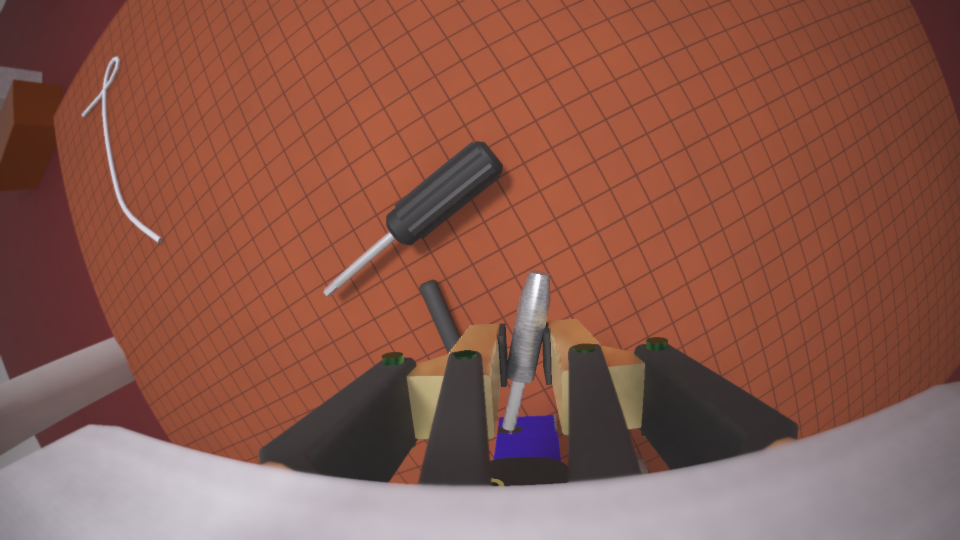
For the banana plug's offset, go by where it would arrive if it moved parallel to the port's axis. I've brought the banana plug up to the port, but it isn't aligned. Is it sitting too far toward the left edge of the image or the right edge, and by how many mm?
The right edge, 7 mm

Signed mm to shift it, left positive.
7 mm

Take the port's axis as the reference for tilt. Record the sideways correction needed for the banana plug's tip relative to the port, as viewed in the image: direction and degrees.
Right, 13°

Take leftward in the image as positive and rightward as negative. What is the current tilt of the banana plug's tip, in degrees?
13°

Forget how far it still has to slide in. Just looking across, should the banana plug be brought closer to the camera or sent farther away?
closer

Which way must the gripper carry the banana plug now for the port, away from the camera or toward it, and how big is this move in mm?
Toward the camera, 2 mm.

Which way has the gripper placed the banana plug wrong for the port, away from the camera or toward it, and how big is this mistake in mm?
Away from the camera, 2 mm.
